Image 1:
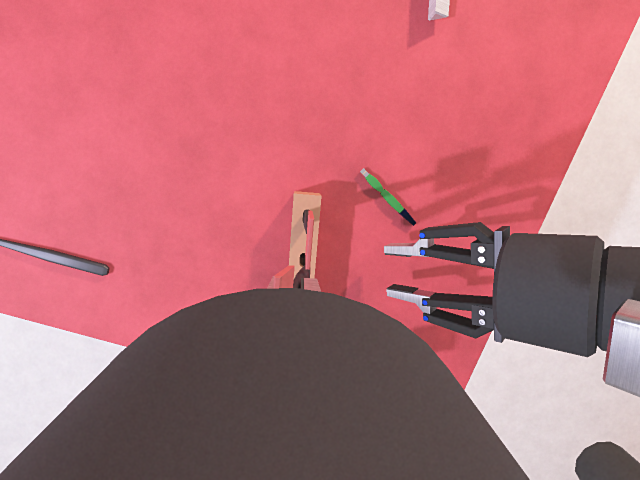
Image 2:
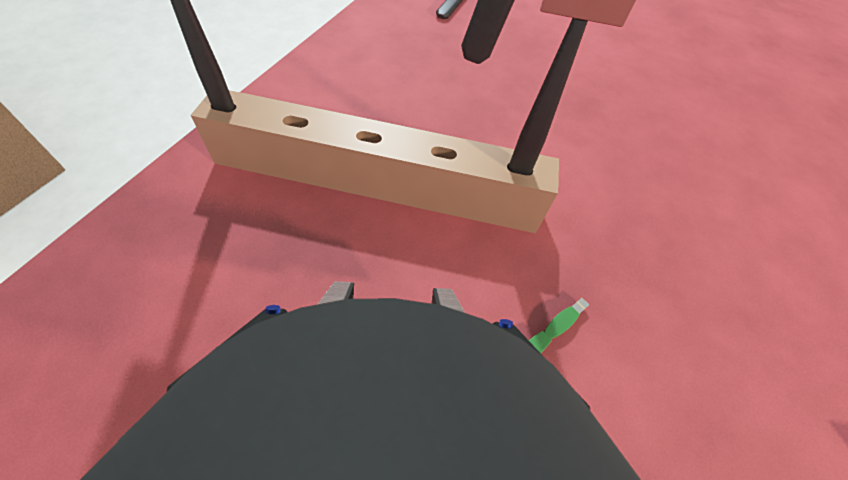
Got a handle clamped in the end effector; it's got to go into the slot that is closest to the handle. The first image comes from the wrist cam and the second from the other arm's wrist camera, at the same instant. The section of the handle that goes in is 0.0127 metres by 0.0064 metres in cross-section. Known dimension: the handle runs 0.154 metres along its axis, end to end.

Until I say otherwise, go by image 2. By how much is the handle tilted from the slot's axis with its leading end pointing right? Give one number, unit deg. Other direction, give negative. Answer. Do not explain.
-11.0
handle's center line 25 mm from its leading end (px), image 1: (304, 276)
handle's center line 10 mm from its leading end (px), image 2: (481, 36)
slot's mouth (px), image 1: (303, 260)
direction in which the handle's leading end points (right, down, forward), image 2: [-0.28, 0.57, 0.77]
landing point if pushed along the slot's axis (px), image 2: (453, 156)

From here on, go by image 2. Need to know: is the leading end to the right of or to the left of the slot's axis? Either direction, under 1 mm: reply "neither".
right
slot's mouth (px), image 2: (443, 152)
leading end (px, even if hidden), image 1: (306, 272)
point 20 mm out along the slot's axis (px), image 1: (303, 265)
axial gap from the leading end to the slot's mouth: 55.8 mm
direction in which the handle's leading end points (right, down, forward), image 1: [0.03, -0.01, 1.00]
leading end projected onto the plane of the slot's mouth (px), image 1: (305, 254)
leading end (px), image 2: (472, 59)

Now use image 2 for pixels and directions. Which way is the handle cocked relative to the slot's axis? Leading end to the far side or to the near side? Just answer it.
near side

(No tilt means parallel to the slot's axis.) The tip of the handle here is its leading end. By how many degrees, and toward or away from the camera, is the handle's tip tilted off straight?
4.9 degrees, toward the camera.
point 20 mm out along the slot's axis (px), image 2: (448, 123)

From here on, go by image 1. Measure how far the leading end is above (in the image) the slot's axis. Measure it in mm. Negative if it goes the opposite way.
+5.1

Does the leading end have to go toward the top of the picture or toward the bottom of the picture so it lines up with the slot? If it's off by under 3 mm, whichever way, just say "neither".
down
